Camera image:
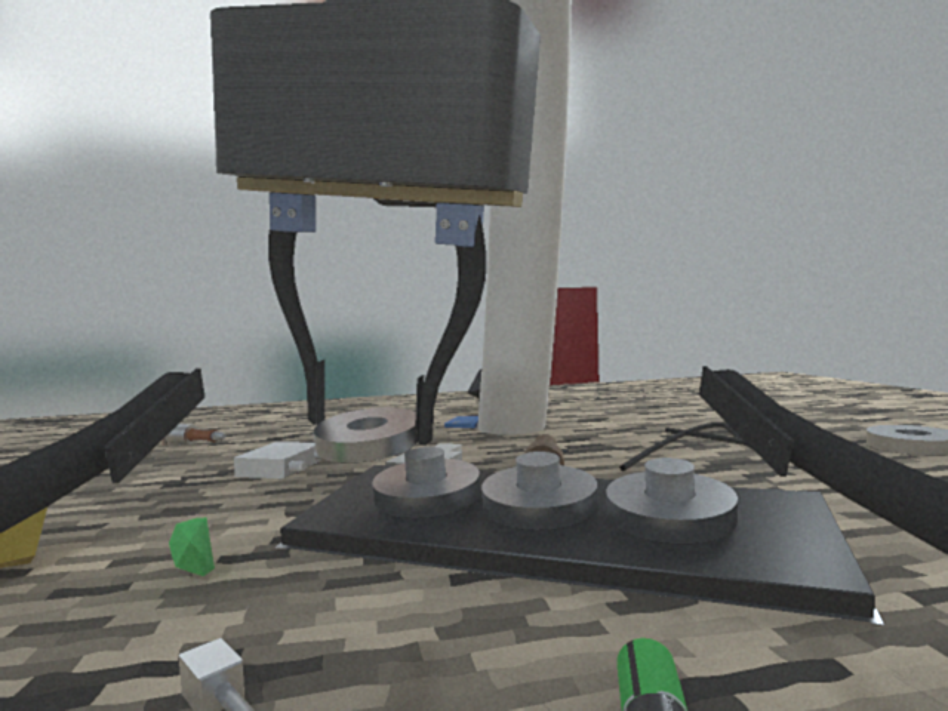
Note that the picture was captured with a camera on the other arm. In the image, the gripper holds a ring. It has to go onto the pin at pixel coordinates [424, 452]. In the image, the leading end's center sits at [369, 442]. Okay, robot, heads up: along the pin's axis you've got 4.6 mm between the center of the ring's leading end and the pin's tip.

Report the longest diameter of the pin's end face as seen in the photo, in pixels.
40
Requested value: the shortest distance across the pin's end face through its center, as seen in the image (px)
12
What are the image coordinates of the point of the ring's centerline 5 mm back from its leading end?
[368, 432]
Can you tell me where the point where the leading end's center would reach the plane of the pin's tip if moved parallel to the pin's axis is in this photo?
[370, 451]
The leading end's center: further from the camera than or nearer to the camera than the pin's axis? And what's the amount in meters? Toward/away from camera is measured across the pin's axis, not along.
Unclear from this view: probably between 0.0070 m further and 0.0160 m further. A closer look or another angle would help.
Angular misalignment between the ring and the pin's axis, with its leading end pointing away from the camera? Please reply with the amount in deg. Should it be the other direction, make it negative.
3
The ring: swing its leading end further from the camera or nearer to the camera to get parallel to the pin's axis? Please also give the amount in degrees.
3° nearer
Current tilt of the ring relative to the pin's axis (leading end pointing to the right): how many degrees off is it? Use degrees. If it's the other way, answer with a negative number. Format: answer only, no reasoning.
1
